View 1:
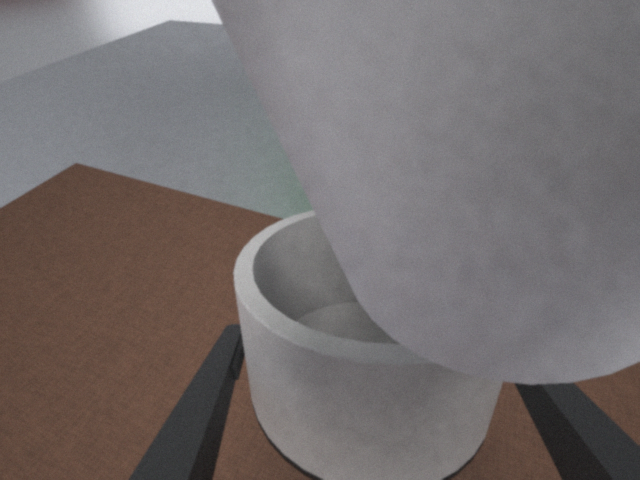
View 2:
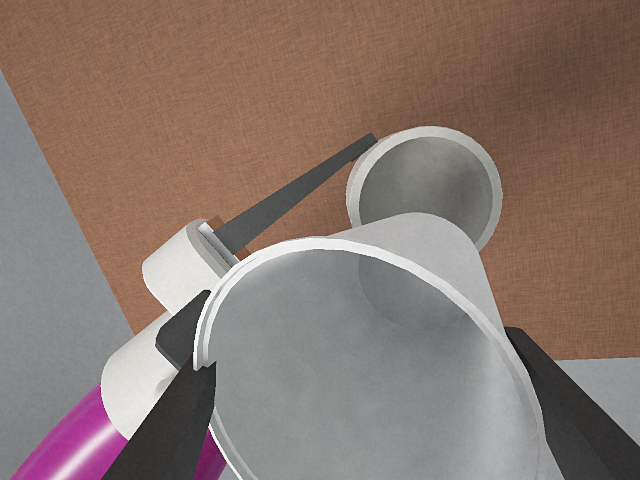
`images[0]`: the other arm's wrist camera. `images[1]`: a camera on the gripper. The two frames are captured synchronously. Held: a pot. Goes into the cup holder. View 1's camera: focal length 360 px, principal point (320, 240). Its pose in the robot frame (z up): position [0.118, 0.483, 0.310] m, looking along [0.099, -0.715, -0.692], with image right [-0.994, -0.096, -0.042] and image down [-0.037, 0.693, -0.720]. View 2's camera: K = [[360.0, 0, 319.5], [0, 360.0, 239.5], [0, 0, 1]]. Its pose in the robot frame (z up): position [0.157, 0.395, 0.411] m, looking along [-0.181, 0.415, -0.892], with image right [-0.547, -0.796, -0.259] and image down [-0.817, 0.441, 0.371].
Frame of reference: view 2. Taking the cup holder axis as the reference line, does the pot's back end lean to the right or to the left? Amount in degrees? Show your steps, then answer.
Leading end at (415, 273)
50 mm back along its center line: (388, 320)
If it were straight, that would be at (454, 327)
The difference has a component of 62.3 px to the left
At about 3.28 px/mm, that's 62.3 / 3.28 = 19.0 mm
Its back end leans asin(19.0 / 50) = 22° that way, so its leading end points to the right
So: Left, 22 degrees

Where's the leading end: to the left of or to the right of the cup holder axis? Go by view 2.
Left

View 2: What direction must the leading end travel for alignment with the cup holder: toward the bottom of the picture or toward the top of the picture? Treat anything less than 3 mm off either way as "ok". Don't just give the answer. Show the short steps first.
Leading end at (415, 273), cup holder at (425, 205)
Gap along the axis ≈ 18.1 mm
Pushed straight in, it lands at (407, 261)
Its miss has a component of 56.4 px toward the bottom of the picture
Scale that way ≈ 2.05 px/mm
Offset = 56.4 / 2.05 = 27.5 mm
So: Up
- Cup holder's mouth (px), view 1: (374, 257)
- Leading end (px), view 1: (492, 233)
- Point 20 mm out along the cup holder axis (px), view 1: (378, 182)
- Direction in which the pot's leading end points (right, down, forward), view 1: [0.25, 0.68, 0.69]
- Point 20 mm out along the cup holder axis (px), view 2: (437, 212)
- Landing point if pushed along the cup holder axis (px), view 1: (473, 313)

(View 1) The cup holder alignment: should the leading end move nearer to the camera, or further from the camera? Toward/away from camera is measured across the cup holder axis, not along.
Further

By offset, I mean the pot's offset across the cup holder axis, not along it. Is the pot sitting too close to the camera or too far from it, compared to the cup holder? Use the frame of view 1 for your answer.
Too close
